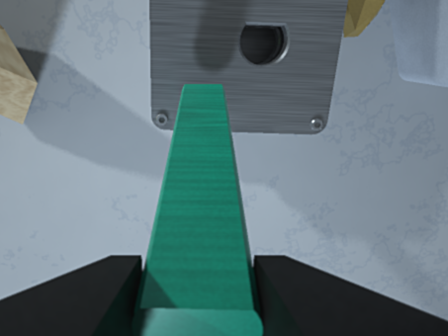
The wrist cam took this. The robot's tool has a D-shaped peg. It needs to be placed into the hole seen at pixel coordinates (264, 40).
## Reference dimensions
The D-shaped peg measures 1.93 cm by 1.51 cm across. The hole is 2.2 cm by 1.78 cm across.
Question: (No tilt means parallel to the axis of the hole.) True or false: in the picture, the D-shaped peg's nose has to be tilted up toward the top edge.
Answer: False
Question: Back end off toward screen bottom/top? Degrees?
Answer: Toward screen bottom, 10.8°
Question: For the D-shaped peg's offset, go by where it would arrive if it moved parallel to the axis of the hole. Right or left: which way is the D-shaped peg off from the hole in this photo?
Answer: It's off to the left.
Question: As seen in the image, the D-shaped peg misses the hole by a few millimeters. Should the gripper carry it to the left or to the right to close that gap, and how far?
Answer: To the right, 27.9 mm
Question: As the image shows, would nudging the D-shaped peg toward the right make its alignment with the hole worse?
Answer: No
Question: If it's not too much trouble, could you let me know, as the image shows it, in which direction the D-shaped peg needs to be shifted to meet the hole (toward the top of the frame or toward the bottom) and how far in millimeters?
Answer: Toward the top of the frame, 23.1 mm
